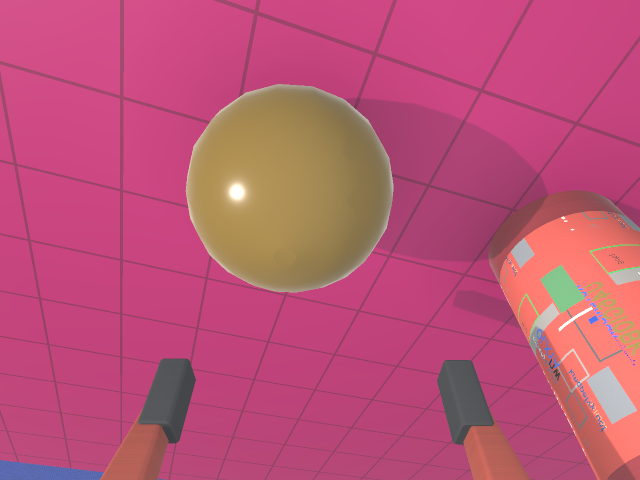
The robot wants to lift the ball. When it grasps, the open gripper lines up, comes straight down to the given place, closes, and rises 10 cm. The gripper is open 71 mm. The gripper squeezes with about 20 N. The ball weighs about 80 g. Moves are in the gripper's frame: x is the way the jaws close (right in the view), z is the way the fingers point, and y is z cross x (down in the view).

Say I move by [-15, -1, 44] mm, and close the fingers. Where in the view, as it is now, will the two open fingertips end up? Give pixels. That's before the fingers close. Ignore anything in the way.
[182, 263] and [372, 264]

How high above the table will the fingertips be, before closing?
29 mm

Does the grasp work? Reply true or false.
false
